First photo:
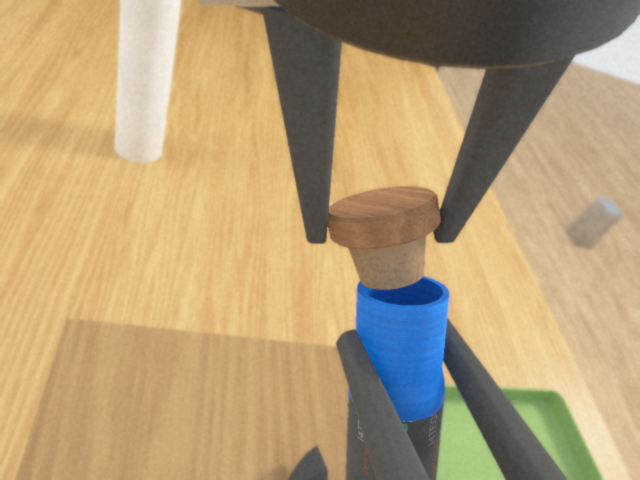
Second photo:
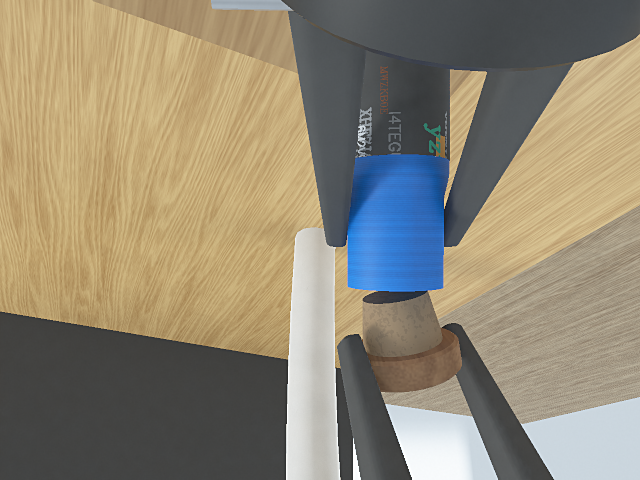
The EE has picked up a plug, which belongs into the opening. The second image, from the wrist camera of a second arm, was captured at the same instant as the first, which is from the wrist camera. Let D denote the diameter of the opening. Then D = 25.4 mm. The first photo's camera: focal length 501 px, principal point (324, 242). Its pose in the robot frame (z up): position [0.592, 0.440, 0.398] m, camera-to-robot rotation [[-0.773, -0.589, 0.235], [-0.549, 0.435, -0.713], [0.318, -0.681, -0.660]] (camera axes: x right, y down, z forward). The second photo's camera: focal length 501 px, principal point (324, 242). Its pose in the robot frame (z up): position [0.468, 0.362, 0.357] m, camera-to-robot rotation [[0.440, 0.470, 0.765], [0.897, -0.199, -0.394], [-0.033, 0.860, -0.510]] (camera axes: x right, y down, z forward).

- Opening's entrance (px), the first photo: (402, 288)
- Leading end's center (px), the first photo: (392, 275)
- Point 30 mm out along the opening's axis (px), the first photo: (408, 197)
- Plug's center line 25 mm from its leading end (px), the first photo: (380, 202)
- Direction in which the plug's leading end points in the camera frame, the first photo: [0.19, 0.93, 0.32]
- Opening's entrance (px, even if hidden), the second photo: (394, 286)
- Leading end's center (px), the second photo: (394, 294)
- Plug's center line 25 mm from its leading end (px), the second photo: (407, 369)
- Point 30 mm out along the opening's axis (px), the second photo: (394, 383)
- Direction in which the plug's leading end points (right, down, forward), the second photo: [-0.18, -0.98, -0.10]
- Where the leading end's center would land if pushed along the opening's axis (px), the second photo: (394, 284)
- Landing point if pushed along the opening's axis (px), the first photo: (391, 284)

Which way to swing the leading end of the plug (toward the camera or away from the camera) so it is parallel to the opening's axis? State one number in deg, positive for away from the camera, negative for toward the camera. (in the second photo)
7

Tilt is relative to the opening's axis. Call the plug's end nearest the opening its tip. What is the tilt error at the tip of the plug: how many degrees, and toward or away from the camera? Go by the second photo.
7° toward the camera

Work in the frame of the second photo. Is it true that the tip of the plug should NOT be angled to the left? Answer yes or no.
yes

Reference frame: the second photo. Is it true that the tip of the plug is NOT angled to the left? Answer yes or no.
no

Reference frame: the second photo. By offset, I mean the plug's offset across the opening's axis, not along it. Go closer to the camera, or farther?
Closer.
